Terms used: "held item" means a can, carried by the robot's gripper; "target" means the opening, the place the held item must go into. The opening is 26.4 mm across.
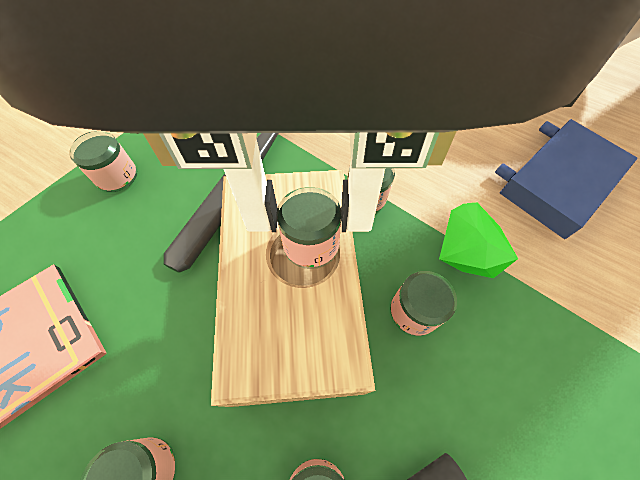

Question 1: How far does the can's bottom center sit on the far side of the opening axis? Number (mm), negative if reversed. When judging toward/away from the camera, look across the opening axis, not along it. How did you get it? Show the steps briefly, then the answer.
Bottom at (311, 246), opening at (303, 252)
Gap along the axis ≈ 0.7 mm
Pushed straight in, it lands at (311, 246)
Its miss has a component of 5.4 px farther from the camera
Scale that way ≈ 2.28 px/mm
Offset = 5.4 / 2.28 = 2.4 mm
Answer: 2.4
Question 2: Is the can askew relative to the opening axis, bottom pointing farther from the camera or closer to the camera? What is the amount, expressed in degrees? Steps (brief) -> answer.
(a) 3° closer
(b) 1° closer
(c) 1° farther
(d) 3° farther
Bottom at (311, 246)
20 mm back along its center line: (309, 218)
If it were straight, that would be at (311, 220)
The difference has a component of 2.7 px farther from the camera
At about 2.5 px/mm, that's 2.7 / 2.5 = 1.1 mm
Its rear end leans asin(1.1 / 20) = 3° that way, so its bottom points closer to the camera
Answer: a
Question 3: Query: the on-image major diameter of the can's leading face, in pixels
45 px
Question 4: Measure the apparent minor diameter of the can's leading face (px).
39 px
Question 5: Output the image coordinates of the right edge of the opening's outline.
(336, 251)
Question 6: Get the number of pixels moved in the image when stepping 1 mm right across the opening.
2.5
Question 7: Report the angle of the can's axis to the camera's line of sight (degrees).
29°
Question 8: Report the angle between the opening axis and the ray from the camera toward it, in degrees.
25°
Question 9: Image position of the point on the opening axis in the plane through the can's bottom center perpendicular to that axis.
(303, 251)
